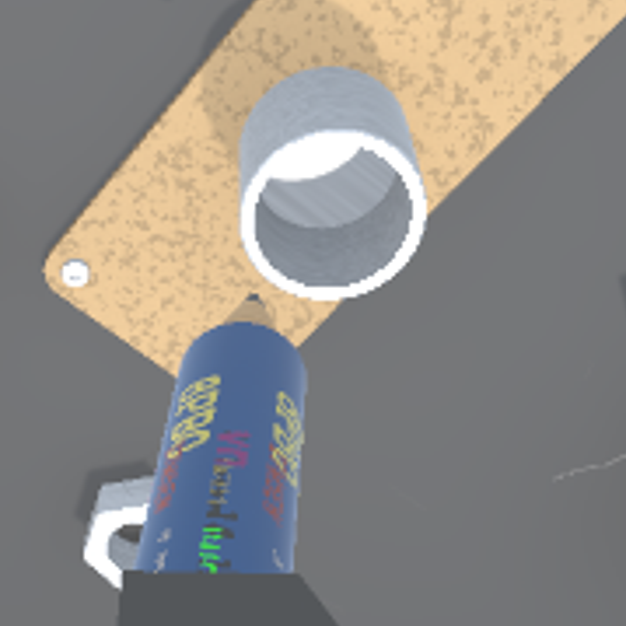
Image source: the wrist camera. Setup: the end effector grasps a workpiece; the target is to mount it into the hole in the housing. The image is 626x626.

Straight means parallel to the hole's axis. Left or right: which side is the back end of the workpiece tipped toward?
Left
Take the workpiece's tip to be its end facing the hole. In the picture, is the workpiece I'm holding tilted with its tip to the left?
No
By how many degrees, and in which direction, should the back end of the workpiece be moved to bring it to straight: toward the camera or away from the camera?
3°, away from the camera
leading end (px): (253, 298)
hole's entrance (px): (332, 218)
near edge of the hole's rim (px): (327, 144)
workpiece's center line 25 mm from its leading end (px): (241, 383)
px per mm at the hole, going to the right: 7.0
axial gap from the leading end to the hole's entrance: 27.7 mm
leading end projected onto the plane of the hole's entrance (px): (252, 215)
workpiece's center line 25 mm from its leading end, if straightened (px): (255, 391)
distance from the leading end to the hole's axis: 11.7 mm
